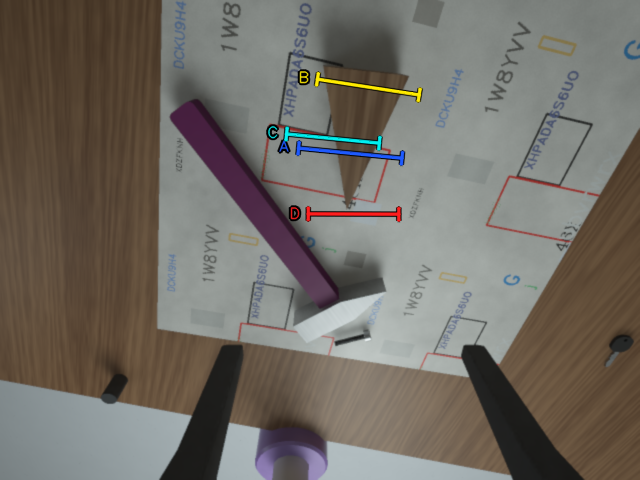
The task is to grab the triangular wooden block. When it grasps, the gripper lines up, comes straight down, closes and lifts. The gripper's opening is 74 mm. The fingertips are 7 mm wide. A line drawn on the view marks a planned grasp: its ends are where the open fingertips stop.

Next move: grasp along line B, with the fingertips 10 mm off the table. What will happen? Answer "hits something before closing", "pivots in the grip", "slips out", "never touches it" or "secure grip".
secure grip
